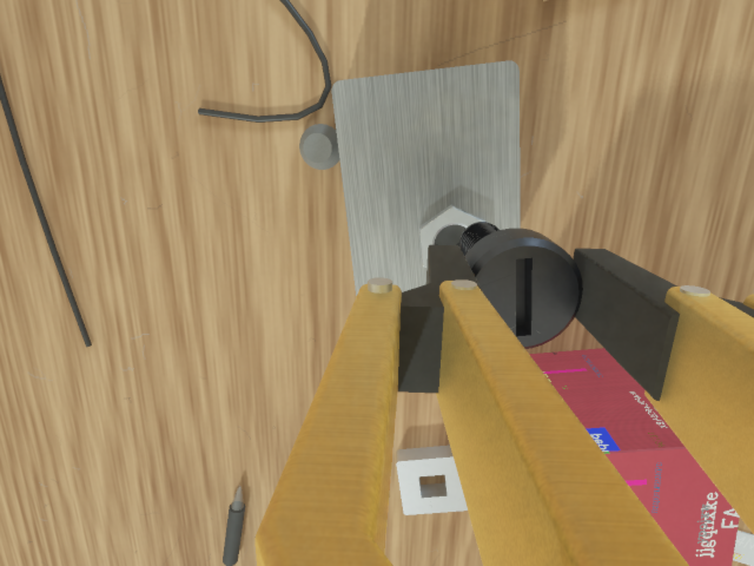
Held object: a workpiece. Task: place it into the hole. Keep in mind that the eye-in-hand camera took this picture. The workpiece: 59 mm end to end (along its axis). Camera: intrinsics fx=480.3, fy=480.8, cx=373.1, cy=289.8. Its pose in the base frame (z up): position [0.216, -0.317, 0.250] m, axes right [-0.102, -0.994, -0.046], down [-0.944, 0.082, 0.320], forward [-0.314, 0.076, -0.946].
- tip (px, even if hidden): (480, 241)
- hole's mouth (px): (454, 245)
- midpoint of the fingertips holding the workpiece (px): (513, 277)
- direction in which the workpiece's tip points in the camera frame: [0.03, -0.33, 0.94]
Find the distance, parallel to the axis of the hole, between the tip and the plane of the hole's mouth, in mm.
Hard to tell from nearly end-on: roughly 25 to 47 mm. A side view would settle it.
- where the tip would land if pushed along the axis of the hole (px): (469, 226)
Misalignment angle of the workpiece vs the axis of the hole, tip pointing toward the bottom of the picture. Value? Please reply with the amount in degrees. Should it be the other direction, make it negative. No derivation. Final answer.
-0.8
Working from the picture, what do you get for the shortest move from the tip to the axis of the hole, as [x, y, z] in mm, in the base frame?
[-7.4, 6.5, 0.0]
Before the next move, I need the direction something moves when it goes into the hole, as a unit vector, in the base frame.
[0.00, 0.00, -1.00]
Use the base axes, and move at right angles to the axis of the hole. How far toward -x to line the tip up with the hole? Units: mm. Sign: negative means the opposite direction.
7.4
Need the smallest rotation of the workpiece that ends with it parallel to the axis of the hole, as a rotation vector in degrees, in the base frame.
[-1, 1, 0]
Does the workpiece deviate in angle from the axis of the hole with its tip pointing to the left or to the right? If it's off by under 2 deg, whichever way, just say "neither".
neither
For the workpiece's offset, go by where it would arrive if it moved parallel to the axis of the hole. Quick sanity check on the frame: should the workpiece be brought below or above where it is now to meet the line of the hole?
Below
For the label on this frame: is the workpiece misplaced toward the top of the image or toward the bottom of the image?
Top
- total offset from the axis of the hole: 9.9 mm
